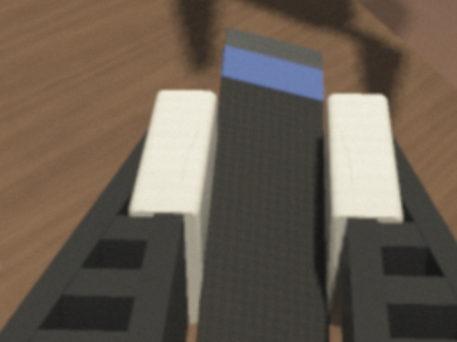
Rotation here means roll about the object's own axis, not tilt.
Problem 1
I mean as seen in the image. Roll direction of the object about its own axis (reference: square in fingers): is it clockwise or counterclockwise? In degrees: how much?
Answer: Clockwise, 19°
